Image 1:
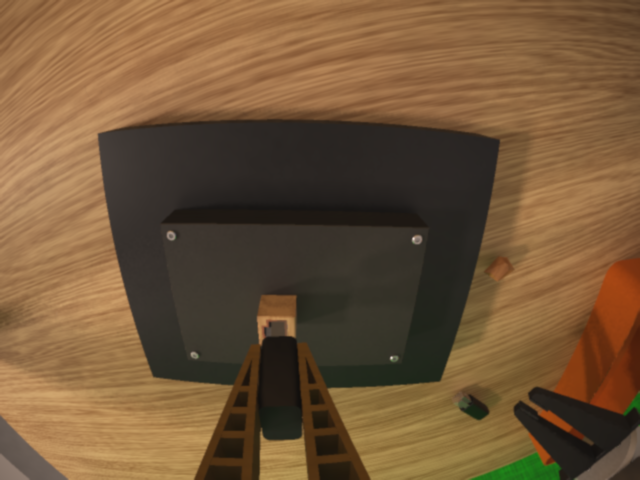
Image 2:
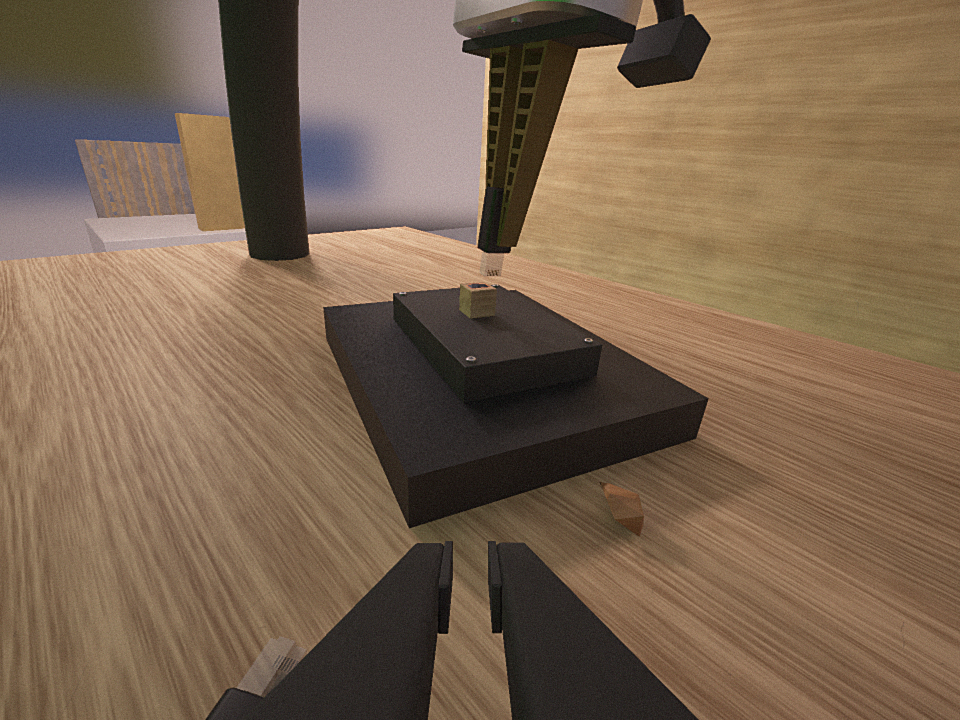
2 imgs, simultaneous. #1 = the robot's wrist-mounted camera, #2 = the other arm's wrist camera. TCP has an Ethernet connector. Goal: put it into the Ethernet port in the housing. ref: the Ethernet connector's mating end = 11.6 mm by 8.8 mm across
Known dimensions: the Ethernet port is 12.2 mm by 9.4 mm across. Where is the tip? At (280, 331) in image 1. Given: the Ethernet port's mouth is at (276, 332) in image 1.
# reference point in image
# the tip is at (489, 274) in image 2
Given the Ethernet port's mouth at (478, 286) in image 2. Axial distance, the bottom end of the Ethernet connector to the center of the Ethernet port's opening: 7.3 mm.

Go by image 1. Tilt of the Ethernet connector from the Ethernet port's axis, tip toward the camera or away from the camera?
away
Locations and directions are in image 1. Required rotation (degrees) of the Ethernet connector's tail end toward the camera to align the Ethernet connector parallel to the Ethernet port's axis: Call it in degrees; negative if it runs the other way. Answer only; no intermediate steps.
-4.2
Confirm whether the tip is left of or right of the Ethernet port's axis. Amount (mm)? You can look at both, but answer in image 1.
right, 1 mm
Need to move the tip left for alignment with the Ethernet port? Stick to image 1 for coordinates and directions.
yes
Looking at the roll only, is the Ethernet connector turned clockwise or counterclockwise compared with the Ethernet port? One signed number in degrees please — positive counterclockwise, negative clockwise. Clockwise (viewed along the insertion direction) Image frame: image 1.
1.5
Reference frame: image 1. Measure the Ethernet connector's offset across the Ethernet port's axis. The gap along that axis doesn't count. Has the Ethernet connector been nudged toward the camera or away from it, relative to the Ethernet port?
Toward it
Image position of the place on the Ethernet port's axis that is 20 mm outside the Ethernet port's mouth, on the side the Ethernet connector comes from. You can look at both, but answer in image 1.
(273, 363)
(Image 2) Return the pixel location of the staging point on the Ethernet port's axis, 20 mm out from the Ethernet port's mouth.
(480, 253)
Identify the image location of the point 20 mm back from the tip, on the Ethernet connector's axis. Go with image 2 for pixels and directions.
(495, 242)
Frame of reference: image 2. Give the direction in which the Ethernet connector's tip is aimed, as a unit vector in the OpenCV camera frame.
[-0.14, 0.88, 0.45]
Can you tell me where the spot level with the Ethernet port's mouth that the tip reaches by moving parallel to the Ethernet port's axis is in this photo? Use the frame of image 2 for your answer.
(489, 286)
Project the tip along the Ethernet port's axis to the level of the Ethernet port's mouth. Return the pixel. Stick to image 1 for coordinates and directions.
(281, 321)
